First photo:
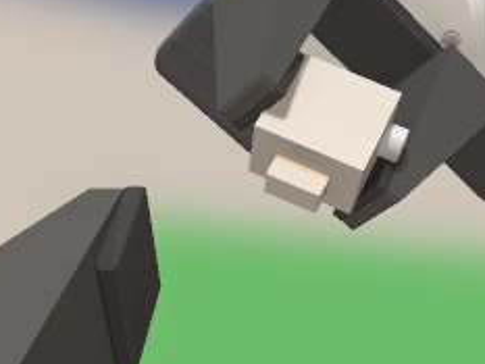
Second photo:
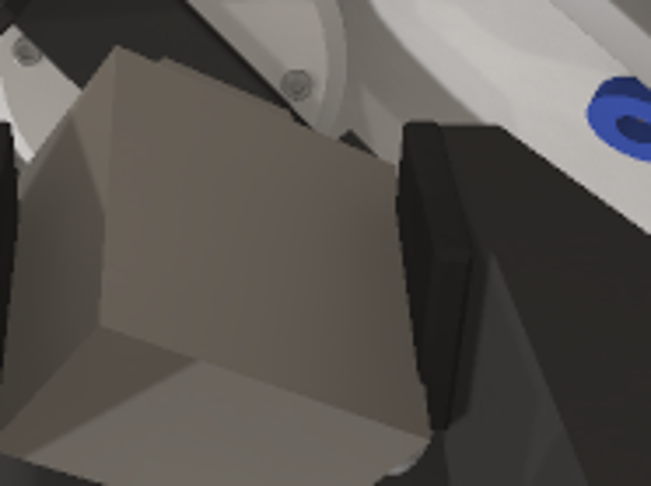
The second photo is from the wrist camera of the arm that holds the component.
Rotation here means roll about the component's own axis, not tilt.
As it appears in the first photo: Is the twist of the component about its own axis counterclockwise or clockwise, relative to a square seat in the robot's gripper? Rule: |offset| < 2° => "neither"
counterclockwise
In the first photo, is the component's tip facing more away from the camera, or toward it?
toward
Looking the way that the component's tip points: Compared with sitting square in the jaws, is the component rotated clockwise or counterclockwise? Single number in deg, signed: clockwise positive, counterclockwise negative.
30
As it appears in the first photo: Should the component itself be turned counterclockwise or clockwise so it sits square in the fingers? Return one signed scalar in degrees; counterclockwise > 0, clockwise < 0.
-30
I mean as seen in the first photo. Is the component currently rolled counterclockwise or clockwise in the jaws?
counterclockwise
